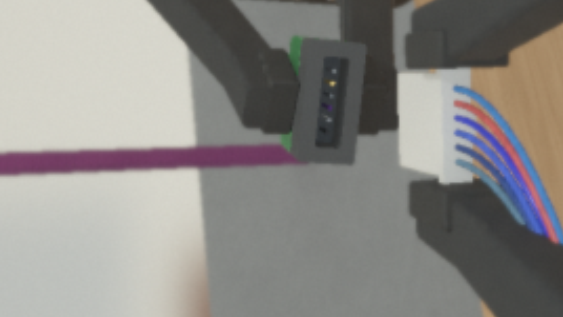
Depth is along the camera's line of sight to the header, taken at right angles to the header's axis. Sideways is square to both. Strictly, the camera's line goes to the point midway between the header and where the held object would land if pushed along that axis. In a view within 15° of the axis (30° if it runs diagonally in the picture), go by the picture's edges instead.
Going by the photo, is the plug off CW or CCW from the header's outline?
It's off 7° CCW.
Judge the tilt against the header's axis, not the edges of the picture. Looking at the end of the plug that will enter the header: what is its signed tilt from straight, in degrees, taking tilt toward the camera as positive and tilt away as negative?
3°
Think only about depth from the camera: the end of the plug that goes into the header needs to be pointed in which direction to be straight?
Away from the camera
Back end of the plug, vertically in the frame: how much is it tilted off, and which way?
5°, up
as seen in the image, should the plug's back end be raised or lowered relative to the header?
it should be lowered.
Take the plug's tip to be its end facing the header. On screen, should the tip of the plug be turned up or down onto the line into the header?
up
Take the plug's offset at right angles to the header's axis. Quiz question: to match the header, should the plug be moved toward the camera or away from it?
Toward it
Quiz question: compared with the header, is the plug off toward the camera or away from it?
Away from it
